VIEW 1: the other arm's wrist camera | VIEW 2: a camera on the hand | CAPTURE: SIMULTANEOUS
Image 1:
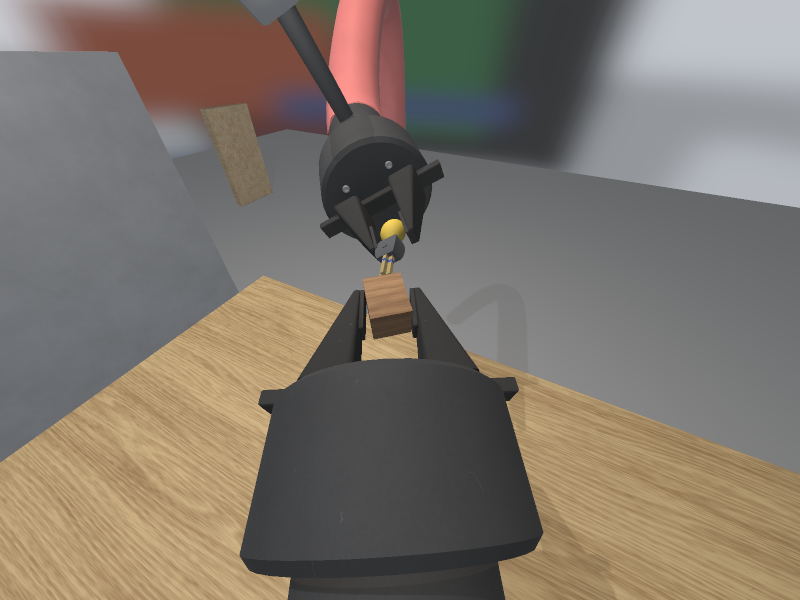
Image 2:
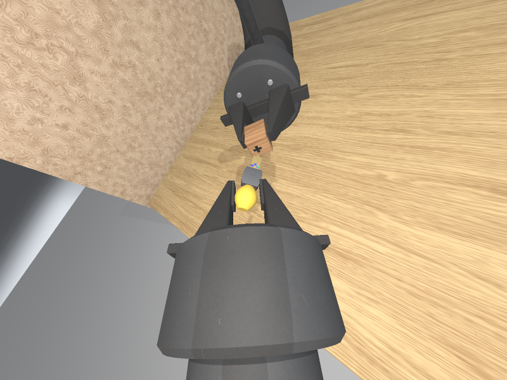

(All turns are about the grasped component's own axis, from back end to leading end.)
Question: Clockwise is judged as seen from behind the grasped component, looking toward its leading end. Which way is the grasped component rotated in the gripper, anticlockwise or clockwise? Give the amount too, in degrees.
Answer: clockwise, 10°
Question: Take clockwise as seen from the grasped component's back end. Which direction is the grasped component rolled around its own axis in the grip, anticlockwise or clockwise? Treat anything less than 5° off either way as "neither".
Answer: clockwise
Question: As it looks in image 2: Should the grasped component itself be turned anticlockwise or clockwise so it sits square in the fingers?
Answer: anticlockwise
